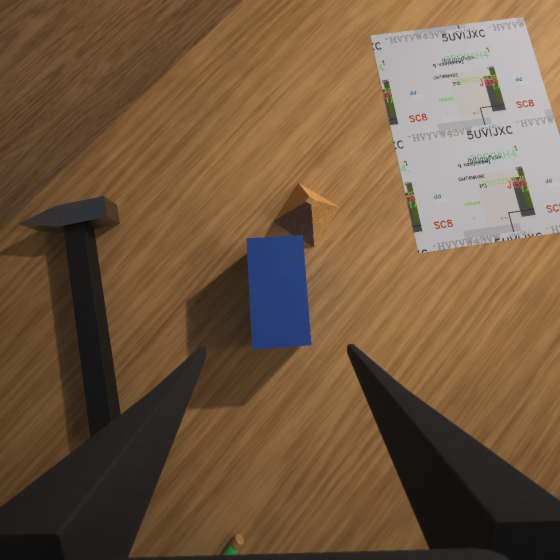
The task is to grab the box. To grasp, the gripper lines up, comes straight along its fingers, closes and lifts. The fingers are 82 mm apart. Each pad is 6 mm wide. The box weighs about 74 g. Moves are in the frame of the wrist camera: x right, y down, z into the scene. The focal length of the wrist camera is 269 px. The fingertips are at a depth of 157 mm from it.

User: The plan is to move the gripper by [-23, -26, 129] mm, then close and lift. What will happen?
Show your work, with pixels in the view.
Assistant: Open fingertips: [218, 294] and [295, 293]
Their height above the table: 24 mm
Way in: a finger hits the box at [297, 302].
Answer: A finger hits the box on the way in.

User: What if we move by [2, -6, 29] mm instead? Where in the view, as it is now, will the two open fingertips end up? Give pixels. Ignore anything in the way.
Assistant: [221, 331] and [339, 329]

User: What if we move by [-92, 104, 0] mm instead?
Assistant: [48, 530] and [189, 526]

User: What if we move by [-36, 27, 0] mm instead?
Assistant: [145, 397] and [286, 395]
